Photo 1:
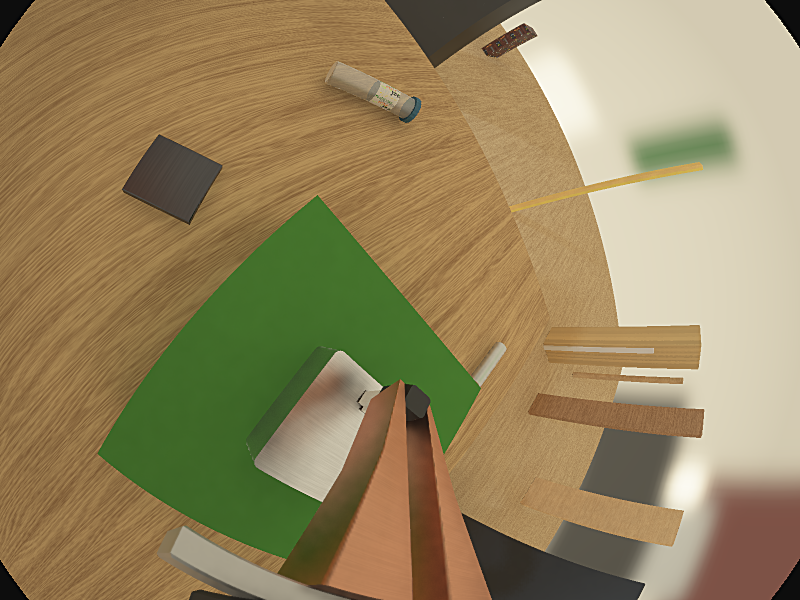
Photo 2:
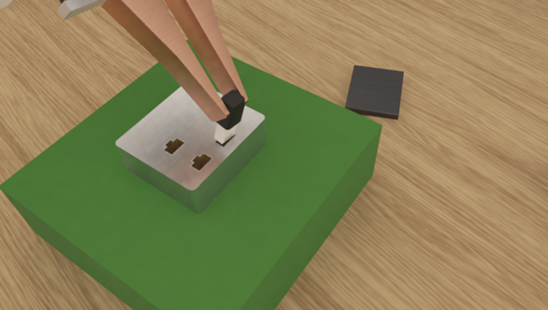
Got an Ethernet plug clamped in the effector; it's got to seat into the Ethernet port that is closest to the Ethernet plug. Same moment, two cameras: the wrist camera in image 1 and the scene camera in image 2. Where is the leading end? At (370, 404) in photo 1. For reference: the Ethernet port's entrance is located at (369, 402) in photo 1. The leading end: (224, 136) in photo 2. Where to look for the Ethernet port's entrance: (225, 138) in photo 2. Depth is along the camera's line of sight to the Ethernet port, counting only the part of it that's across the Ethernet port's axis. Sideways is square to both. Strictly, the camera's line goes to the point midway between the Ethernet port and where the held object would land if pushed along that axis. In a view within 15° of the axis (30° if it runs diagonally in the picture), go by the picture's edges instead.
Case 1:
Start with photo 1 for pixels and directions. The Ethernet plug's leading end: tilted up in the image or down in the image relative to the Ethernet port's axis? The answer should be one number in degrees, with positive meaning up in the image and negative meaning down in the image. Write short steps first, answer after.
Leading end at (370, 404)
30 mm back along its center line: (410, 402)
If it were straight, that would be at (408, 421)
The difference has a component of 18.0 px up in the image
At about 2.44 px/mm, that's 18.0 / 2.44 = 7.4 mm
Its back end leans asin(7.4 / 30) = 14° that way, so its leading end points down in the image
Answer: -14
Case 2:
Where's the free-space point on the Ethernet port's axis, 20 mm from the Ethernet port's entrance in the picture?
(393, 412)
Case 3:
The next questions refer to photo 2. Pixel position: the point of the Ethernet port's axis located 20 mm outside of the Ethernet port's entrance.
(221, 116)
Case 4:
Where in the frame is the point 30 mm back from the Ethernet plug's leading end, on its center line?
(231, 103)
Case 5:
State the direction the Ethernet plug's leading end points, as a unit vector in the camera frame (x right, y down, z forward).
[-0.23, 0.60, 0.77]
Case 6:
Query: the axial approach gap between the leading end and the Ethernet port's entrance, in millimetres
1.6 mm
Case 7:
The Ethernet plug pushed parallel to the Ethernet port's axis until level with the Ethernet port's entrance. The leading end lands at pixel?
(224, 138)
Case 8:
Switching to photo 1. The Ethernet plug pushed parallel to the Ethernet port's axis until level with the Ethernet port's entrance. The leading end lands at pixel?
(368, 403)
